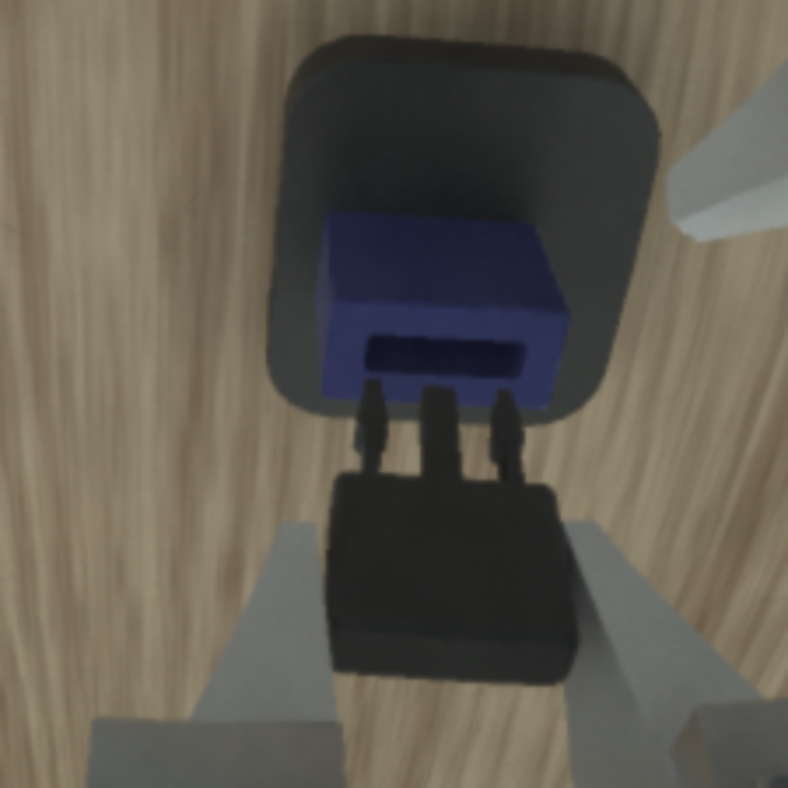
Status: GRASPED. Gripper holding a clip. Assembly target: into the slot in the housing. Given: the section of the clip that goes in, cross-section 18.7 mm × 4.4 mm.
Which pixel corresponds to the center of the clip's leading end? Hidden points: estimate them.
(436, 399)
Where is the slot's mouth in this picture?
(445, 357)
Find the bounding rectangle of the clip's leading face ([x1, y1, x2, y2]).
[361, 377, 512, 420]
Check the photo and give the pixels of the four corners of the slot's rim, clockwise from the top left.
(367, 333), (529, 342), (520, 379), (362, 371)
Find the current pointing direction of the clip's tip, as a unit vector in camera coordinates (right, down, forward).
[0.17, -0.44, 0.88]
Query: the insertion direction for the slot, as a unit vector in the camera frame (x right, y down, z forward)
[0.08, -0.48, 0.87]
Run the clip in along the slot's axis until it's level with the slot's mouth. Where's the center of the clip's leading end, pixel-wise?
(428, 357)
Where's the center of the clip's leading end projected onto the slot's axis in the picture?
(454, 399)
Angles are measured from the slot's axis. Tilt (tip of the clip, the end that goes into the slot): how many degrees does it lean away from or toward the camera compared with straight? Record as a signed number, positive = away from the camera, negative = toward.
3.4°
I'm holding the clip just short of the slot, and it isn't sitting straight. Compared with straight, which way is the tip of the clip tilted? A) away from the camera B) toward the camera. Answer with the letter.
A
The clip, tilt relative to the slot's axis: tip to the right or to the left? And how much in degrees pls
Right, 3.9 degrees
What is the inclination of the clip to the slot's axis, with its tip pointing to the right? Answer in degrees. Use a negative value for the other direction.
3.9
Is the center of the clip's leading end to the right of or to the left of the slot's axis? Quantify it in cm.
Left, 0.20 cm
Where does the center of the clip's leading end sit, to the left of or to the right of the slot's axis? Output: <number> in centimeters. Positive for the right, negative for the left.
-0.20
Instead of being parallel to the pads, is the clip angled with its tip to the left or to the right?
Right
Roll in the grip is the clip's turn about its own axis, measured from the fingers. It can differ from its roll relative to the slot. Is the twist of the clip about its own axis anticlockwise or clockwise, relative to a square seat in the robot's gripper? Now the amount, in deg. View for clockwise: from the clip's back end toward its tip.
Clockwise, 0.2 degrees
